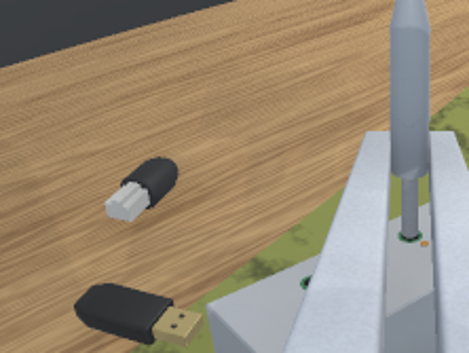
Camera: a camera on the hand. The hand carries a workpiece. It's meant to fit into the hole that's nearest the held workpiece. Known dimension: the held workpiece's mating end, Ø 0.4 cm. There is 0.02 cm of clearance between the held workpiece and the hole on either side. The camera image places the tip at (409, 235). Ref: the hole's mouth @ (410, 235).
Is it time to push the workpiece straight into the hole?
Yes. It's lined up and straight, so guide it straight in.
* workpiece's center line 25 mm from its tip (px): (409, 142)
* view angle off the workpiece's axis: 56 deg

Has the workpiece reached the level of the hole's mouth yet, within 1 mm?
yes
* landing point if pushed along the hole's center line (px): (409, 235)
